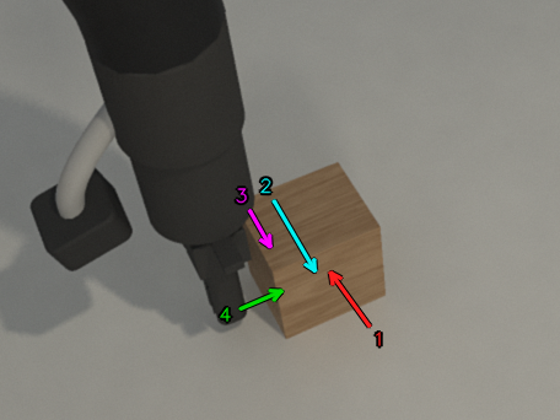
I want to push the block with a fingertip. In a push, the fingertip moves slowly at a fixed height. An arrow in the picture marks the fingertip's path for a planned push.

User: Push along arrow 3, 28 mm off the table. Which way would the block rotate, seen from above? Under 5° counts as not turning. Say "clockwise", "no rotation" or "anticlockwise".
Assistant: anticlockwise
